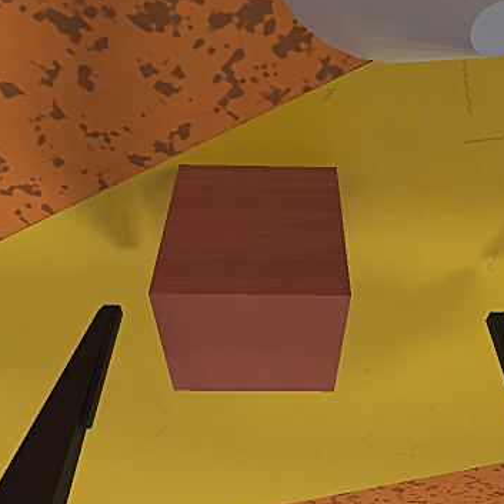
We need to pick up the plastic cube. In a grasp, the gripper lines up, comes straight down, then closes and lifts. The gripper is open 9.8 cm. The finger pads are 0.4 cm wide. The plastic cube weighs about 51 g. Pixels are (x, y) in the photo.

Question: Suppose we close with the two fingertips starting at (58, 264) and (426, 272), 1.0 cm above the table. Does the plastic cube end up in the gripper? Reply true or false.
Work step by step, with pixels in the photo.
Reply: Way in: clear.
The fingers overlap it by 2.9 cm from their tips.
Width at the pads: 3.8 cm
Once gripped, the pads press on it head-on.
Weight: about 51 g
Center of mass: (256, 277), 0.8 cm horizontally from the middle of where it's gripped
The pads can hold that.
Answer: true
